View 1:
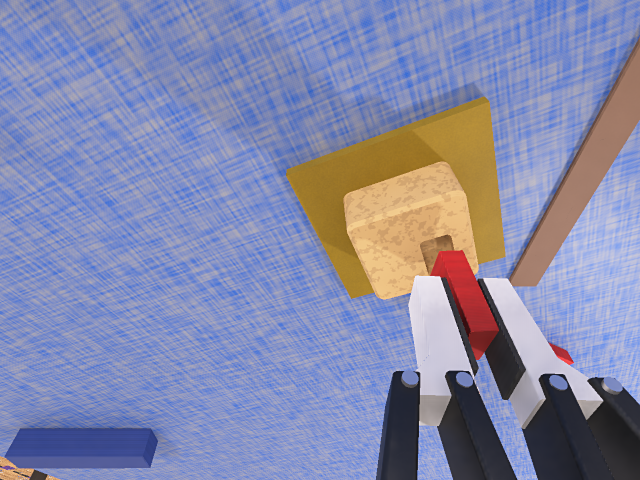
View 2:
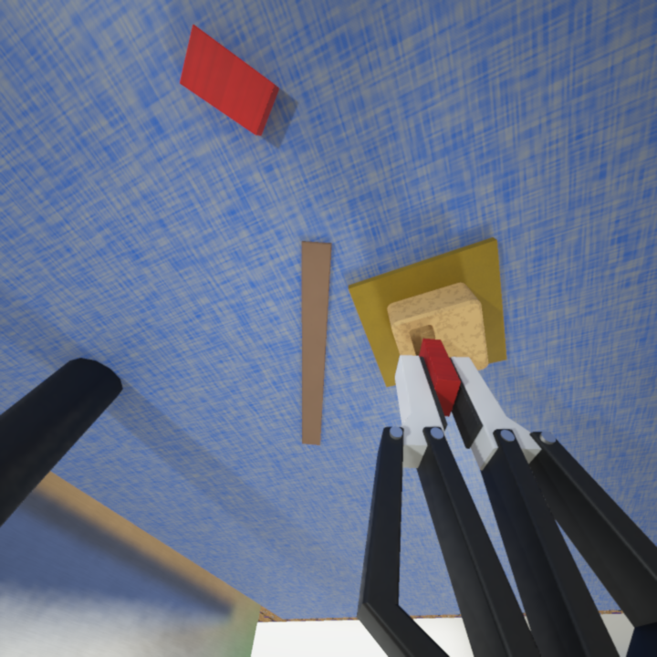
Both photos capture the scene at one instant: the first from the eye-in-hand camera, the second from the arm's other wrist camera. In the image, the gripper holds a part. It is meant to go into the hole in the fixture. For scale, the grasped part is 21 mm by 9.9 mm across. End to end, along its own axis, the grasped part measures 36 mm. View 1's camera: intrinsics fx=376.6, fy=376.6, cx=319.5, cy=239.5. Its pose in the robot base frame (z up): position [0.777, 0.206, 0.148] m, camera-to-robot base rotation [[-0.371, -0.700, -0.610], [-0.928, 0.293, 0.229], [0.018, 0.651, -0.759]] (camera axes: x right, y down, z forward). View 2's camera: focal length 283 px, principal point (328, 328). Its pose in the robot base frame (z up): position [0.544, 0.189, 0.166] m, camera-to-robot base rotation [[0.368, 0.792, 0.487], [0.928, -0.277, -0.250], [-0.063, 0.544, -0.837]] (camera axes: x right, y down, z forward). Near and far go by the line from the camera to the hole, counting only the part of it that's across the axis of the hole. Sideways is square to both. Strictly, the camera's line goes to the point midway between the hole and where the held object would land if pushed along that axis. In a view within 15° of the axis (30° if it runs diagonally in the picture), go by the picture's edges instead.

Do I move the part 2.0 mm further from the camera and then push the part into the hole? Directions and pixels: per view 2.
Not yet. That move goes the wrong way. Swing the part's tail end 5.9° further from the camera, pivoting on its tip. Roll it 23.1° anticlockwise, as seen from its tail end. Move the part 2.0 mm nearer to the camera. Then guide it straight in.
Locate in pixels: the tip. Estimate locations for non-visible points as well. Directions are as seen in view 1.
(444, 267)
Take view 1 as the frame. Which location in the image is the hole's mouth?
(439, 257)
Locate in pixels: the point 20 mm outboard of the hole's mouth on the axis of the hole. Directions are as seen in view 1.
(452, 292)
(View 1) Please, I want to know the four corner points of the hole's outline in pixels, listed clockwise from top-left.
(418, 242), (450, 233), (459, 271), (430, 279)
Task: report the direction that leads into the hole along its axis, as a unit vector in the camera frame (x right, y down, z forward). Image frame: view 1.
[-0.02, -0.65, 0.76]
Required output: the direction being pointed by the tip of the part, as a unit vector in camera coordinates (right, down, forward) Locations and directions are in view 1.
[-0.07, -0.71, 0.70]
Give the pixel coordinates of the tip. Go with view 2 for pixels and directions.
(428, 354)
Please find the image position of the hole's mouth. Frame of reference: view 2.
(424, 343)
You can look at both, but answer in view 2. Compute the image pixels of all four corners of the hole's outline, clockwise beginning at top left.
(408, 330), (432, 323), (440, 356), (417, 362)
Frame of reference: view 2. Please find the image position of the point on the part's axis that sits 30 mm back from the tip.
(440, 389)
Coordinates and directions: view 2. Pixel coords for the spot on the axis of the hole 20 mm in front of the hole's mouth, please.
(433, 366)
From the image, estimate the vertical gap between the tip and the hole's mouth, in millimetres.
7.9 mm
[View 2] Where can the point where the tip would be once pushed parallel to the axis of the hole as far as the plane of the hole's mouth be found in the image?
(425, 346)
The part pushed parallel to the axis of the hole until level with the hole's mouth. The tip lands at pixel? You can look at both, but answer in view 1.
(439, 254)
